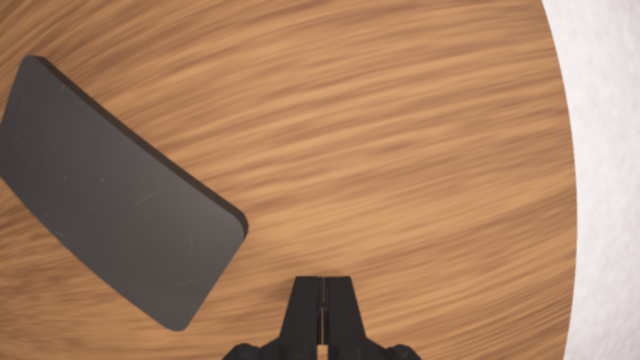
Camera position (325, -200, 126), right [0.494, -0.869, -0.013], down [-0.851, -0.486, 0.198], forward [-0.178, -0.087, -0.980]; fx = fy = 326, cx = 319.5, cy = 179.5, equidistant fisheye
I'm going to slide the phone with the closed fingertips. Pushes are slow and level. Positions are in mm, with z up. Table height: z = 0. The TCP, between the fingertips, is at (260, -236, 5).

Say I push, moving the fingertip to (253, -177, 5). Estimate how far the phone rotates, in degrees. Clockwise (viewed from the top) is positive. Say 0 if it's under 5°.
0
